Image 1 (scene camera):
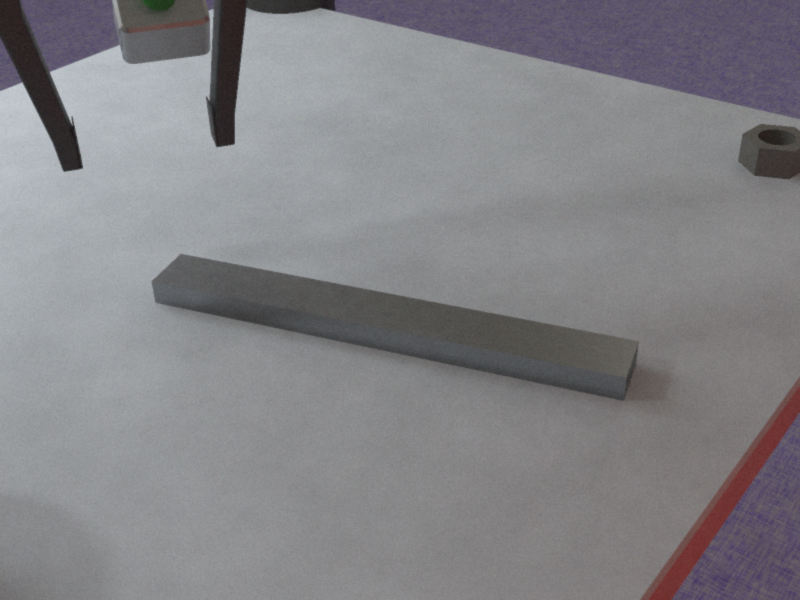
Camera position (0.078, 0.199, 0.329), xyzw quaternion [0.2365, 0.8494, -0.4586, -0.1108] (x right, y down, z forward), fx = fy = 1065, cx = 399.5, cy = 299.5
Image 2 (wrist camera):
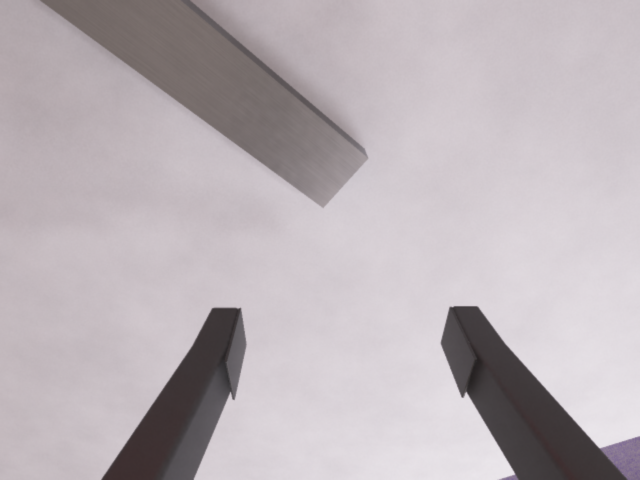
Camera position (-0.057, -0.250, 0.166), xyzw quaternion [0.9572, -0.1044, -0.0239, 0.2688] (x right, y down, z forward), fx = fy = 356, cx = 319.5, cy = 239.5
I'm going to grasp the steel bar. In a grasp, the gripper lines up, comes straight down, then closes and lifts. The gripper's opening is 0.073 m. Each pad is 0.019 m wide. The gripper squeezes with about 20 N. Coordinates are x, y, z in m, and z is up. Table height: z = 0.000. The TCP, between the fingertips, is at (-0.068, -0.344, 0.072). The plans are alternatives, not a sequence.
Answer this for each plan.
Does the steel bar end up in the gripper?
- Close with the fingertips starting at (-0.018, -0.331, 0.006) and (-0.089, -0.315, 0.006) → No.
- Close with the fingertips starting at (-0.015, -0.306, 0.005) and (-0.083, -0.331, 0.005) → No.
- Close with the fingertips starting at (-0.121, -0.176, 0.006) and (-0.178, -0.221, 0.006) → Yes.
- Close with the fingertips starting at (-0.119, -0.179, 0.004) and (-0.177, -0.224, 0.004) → Yes.
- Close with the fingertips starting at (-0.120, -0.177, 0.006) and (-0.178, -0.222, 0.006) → Yes.
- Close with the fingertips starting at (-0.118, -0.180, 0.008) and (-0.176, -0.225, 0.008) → Yes.
